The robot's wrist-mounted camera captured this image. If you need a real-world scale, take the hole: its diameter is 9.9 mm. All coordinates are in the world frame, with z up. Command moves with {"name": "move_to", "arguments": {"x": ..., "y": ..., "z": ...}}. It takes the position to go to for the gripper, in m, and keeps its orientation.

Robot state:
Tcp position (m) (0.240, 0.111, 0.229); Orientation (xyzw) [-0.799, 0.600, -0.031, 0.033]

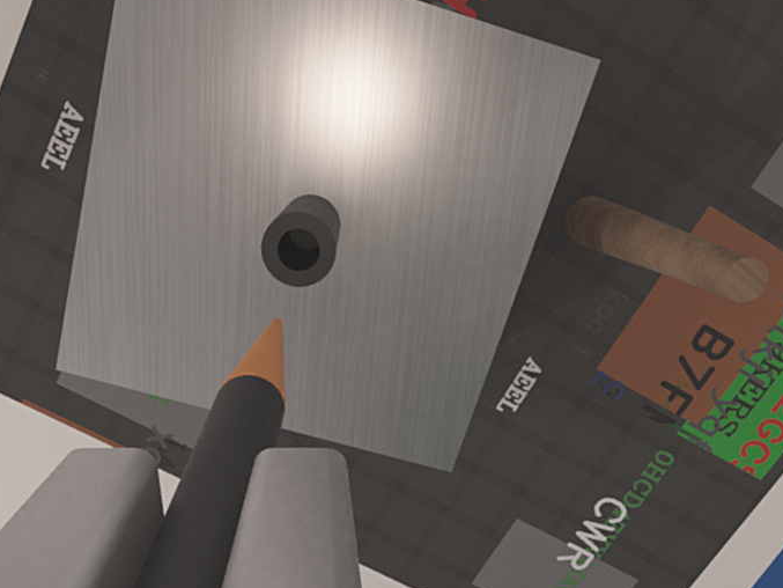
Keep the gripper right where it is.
{"name": "move_to", "arguments": {"x": 0.240, "y": 0.111, "z": 0.229}}
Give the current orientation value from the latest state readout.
[-0.799, 0.600, -0.031, 0.033]
